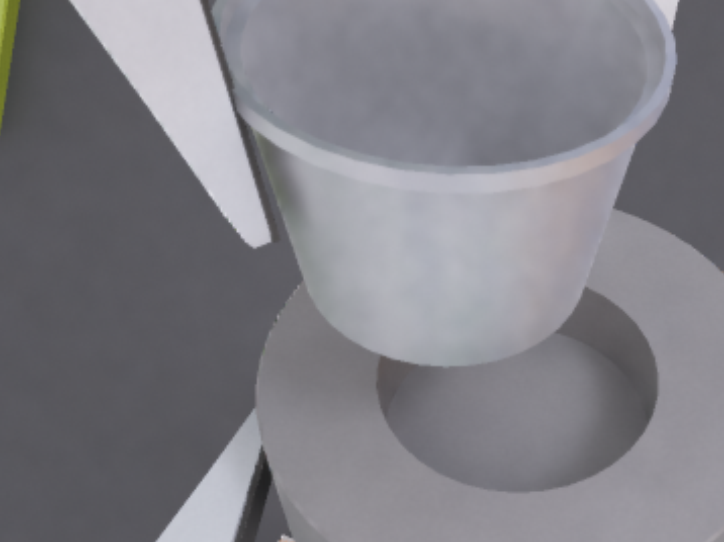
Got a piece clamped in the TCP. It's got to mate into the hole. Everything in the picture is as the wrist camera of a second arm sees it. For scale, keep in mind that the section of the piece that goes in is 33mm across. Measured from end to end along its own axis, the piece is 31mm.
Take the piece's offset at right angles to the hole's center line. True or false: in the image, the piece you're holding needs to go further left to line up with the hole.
False

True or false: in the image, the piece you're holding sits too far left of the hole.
True

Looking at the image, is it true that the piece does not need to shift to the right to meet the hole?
No

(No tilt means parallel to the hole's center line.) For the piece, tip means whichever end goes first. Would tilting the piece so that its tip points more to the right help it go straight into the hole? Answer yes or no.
yes

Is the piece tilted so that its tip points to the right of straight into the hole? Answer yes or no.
no

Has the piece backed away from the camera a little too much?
Yes
